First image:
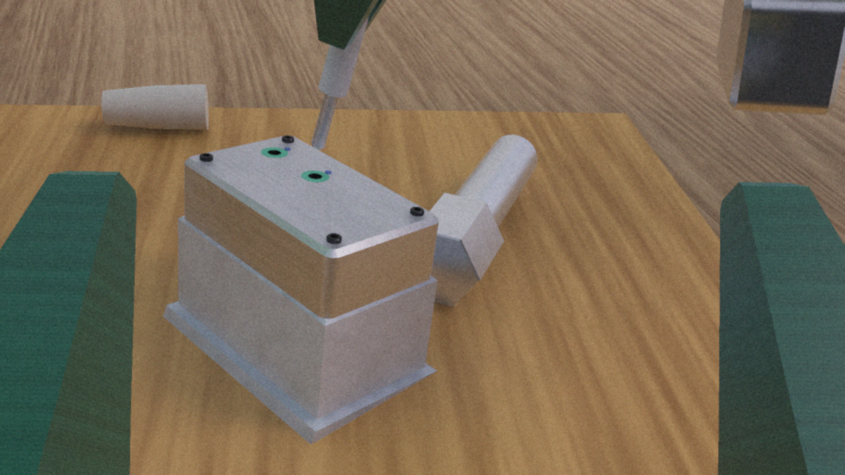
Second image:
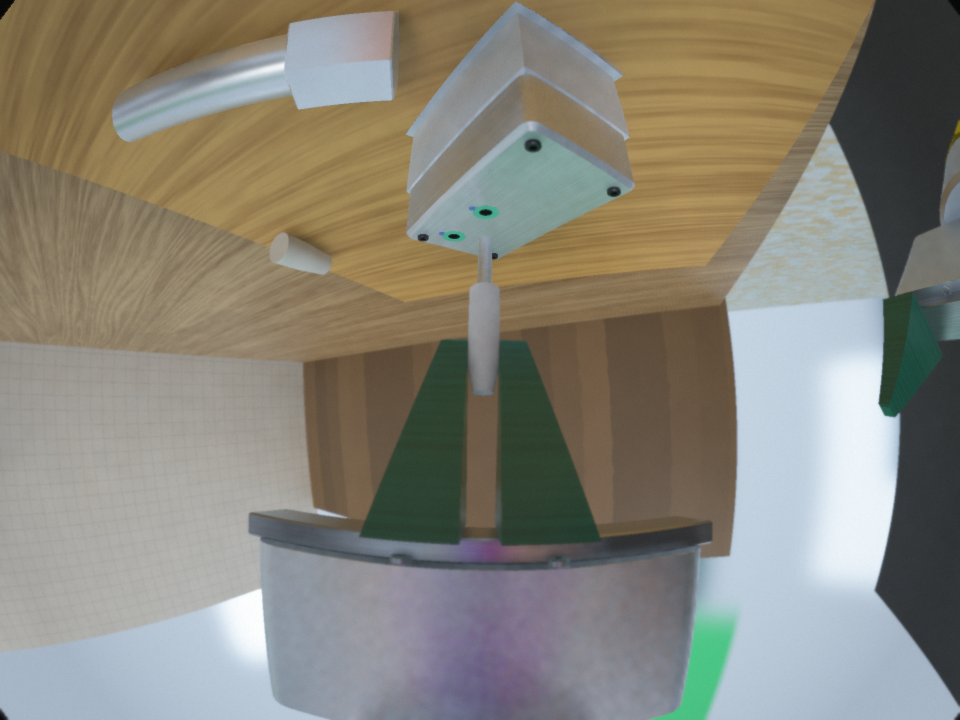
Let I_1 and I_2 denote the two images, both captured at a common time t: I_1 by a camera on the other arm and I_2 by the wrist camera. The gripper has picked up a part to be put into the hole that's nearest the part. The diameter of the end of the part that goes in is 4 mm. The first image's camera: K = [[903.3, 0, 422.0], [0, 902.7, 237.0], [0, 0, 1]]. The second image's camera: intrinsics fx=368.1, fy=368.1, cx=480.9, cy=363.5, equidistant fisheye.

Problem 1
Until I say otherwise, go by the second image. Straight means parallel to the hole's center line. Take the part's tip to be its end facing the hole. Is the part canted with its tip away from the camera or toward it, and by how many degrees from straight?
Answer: Tip away from the camera, 11°
